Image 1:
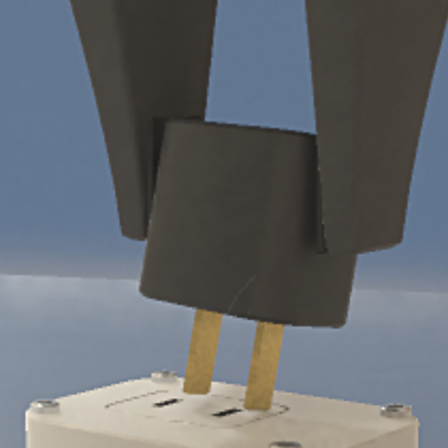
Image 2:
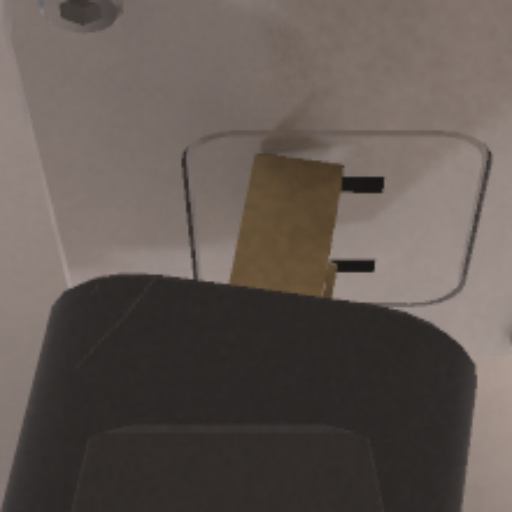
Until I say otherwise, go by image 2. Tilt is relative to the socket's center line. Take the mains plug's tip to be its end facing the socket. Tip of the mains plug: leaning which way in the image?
Right
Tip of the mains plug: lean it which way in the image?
Left
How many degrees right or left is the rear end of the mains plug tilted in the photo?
9° left.
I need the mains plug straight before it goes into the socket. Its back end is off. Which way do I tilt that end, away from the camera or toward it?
Away from the camera.
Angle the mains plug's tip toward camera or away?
toward
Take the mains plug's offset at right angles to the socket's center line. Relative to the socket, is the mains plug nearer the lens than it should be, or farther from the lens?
Nearer
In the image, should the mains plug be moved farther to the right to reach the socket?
Yes
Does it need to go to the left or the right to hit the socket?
right
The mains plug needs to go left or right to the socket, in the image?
Right
